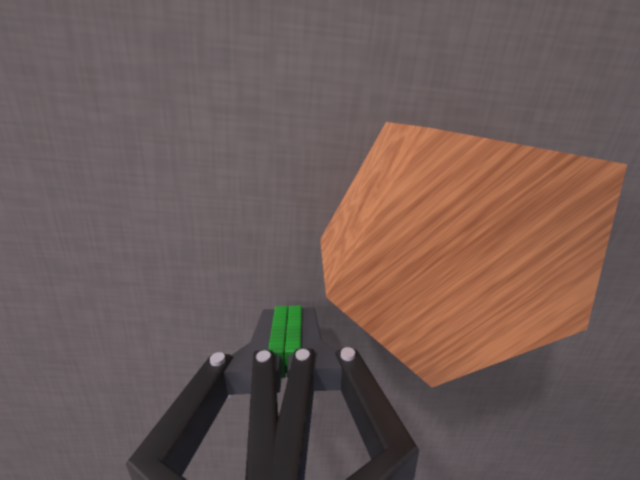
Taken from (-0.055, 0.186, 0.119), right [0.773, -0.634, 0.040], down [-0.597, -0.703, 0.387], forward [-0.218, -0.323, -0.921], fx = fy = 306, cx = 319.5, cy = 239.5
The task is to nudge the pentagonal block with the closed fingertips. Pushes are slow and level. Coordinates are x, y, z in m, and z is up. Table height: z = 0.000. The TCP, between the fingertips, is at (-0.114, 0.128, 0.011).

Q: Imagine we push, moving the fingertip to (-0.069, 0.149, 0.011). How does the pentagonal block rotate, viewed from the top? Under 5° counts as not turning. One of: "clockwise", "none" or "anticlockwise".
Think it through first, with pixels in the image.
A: The push goes from (289, 318) to (341, 218).
In the image, it goes mostly up.
The center of mass is at (446, 244). Projected to the push's height, it's at (434, 232).
The push's line passes left of the center of mass.
Pushing up, left of the center of mass, turns it clockwise.
Answer: clockwise
